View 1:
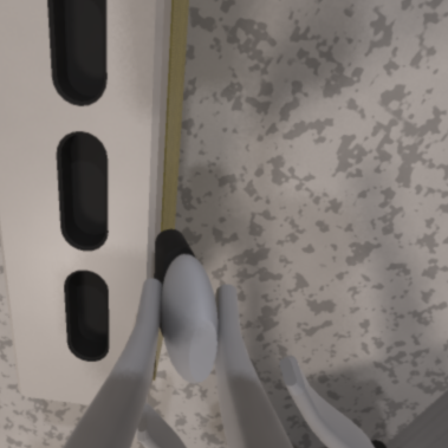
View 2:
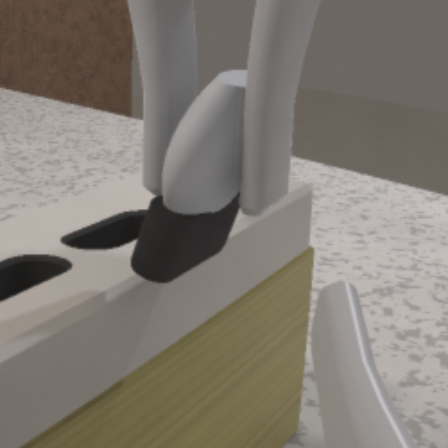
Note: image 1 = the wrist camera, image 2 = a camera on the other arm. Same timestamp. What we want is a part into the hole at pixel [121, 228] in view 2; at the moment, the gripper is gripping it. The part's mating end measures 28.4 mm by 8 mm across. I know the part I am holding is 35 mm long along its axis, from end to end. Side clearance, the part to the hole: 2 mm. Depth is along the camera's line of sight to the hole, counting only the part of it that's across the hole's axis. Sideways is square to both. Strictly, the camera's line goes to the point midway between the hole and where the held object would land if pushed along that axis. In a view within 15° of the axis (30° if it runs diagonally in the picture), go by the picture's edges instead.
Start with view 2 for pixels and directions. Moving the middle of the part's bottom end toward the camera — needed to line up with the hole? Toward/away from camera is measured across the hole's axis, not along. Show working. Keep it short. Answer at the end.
View 2: leading end at (178, 256), hole at (121, 228)
View 1: leading end at (167, 273), hole at (83, 194)
Let g be the gap along the axis, d the offset away from view 2's camera, and s the offset to the right in view 2
s ≈ 11.3 mm
In view 2 it looks -4.9 mm out along the axis: 0.96 g + 0.27 d - 0.01 s = -4.9
In view 1 it looks 31.4 mm across the axis (right is positive): -0.92 d + 0.4 s = 31.4
Solving: g = 3.2 mm, d = -29.2 mm
Answer: No

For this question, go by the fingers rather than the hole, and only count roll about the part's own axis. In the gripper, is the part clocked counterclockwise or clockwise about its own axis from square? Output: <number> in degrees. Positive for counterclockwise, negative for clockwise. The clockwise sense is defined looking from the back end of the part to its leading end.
1

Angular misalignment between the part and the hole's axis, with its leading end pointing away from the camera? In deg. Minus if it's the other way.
10

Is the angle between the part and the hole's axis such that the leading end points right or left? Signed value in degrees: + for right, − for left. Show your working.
Leading end at (178, 256)
30 mm back along its center line: (235, 103)
If it were straight, that would be at (182, 89)
The difference has a component of 50.6 px right
At about 5.88 px/mm, that's 50.6 / 5.88 = 8.6 mm
Its back end leans asin(8.6 / 30) = 17° that way, so its leading end points left
Answer: -17

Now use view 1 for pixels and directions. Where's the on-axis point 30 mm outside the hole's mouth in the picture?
(45, 241)

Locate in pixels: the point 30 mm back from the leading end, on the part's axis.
(197, 338)

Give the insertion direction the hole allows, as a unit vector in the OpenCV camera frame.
[0.14, -0.45, 0.88]

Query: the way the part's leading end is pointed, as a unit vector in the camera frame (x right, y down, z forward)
[-0.20, -0.45, 0.87]

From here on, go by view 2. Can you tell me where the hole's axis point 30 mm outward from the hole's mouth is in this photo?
(122, 87)

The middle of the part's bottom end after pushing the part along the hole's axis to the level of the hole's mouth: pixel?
(178, 274)

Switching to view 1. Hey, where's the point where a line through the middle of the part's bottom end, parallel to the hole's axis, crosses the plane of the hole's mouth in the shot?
(168, 267)

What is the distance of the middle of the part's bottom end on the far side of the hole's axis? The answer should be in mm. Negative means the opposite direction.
9.6

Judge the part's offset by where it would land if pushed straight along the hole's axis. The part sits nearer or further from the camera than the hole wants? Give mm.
Further, 9.6 mm.
